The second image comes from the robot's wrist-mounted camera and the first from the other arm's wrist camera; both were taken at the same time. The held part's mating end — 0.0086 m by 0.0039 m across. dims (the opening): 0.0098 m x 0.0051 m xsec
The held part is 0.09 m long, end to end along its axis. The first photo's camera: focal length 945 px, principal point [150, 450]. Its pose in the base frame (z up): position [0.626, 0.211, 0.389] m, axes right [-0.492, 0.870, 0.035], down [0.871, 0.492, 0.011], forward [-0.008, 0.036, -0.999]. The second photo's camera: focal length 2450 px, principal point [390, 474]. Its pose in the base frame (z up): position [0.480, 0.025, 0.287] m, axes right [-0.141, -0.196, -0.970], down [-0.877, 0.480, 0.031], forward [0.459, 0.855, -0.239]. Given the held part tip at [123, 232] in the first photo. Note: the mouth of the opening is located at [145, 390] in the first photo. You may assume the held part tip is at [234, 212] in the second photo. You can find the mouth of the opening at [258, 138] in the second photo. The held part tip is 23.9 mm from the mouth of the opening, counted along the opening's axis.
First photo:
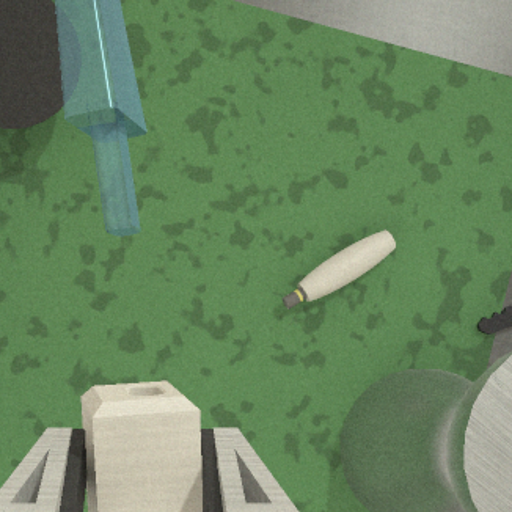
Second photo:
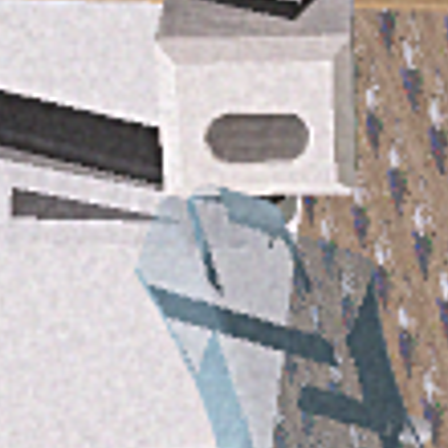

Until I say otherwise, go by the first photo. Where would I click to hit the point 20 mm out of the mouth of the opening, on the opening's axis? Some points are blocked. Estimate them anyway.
[139, 258]

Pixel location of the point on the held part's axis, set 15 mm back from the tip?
[108, 129]

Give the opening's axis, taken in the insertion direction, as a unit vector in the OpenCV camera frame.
[0.04, 0.97, 0.23]

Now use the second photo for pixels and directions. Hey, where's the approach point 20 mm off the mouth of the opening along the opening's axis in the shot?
[248, 219]

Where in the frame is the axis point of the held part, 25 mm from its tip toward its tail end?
[269, 309]

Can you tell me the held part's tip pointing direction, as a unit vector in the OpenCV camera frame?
[-0.17, -0.40, 0.90]

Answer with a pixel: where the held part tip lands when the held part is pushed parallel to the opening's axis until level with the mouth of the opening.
[247, 115]

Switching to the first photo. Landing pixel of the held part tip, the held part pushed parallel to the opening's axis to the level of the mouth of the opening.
[131, 392]

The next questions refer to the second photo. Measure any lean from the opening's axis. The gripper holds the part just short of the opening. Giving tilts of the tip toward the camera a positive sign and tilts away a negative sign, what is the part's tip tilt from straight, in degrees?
-6°

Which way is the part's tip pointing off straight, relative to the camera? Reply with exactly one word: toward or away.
away

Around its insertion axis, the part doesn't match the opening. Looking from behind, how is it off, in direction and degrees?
Clockwise by 23°

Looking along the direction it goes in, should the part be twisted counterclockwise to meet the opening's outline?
Yes.

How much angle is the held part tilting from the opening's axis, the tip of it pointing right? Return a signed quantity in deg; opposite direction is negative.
-9

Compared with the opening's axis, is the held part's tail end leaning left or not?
no

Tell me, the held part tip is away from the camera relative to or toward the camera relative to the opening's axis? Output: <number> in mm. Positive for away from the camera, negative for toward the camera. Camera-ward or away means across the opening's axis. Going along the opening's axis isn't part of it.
-2.1

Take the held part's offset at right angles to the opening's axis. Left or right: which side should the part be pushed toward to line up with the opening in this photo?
right

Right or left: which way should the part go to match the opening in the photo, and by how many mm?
Right, 1.3 mm
